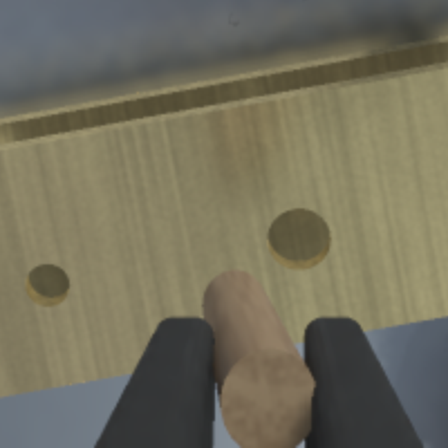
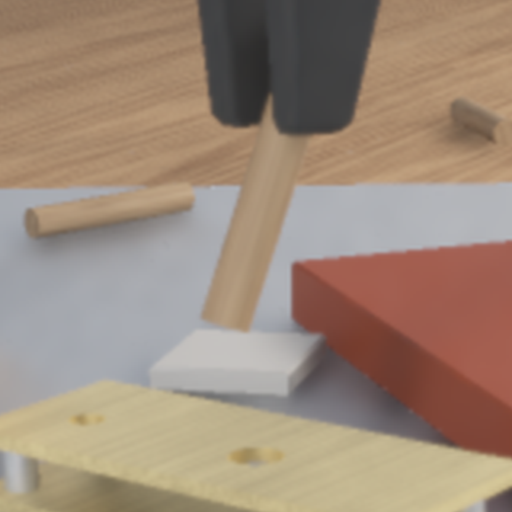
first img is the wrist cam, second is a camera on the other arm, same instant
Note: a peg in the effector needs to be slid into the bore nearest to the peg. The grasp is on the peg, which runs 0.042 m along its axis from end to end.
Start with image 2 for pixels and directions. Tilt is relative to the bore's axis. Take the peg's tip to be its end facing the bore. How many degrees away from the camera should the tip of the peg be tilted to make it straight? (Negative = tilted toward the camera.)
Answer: 10°

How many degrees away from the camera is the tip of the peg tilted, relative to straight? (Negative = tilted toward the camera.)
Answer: -10°

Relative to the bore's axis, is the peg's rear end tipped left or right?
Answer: Right

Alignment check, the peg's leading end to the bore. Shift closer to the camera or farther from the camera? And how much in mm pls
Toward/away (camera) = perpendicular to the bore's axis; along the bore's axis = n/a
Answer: 6.2 mm closer

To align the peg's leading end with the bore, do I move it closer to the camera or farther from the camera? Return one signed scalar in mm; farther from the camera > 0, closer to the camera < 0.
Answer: -6.2
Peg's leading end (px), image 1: (234, 304)
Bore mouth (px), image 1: (299, 239)
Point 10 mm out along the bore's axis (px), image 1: (302, 282)
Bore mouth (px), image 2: (256, 456)
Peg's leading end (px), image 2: (224, 325)
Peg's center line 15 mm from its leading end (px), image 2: (259, 214)
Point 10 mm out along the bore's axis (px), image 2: (255, 383)
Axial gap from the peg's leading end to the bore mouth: 16.3 mm
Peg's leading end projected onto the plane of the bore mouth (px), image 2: (225, 443)
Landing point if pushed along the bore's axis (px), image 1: (237, 232)
